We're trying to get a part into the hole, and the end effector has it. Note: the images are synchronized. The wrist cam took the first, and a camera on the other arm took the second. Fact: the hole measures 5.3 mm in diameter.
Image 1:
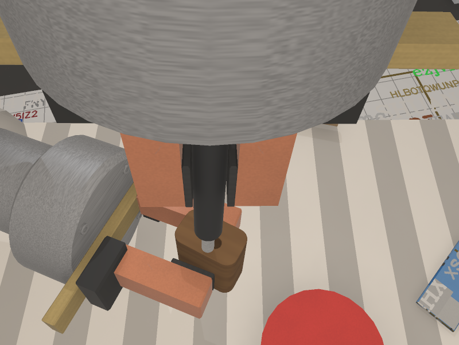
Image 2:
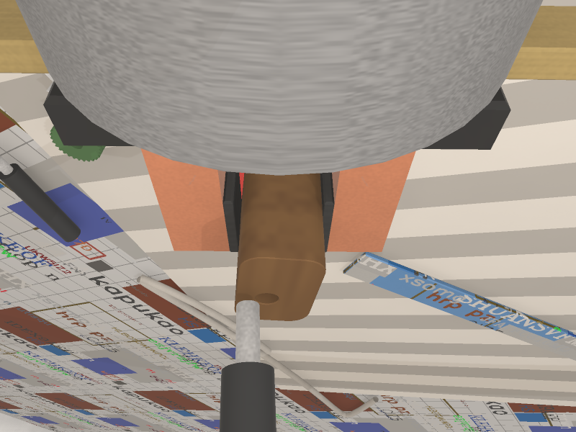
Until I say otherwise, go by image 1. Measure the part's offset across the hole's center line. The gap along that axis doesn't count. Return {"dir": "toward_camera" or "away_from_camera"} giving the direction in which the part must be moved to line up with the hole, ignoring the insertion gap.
{"dir": "away_from_camera"}
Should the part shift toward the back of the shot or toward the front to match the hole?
Toward the back
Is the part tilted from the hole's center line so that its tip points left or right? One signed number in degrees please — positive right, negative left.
-1
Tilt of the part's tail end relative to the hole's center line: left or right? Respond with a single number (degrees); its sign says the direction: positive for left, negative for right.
-1
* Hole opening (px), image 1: (215, 242)
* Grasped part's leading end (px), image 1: (207, 247)
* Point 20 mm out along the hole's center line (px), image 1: (215, 218)
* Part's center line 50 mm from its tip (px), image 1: (209, 167)
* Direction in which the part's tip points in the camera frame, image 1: [-0.06, 0.63, 0.77]
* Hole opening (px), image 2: (266, 299)
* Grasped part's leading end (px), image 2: (247, 305)
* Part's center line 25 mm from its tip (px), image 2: (248, 428)
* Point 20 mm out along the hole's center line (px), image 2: (264, 391)
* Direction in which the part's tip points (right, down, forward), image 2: [-0.05, -0.81, 0.59]
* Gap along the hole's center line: 2.2 mm
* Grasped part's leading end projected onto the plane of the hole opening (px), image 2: (248, 295)
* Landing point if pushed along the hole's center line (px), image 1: (207, 249)
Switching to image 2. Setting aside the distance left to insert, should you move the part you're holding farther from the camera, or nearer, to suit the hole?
Farther
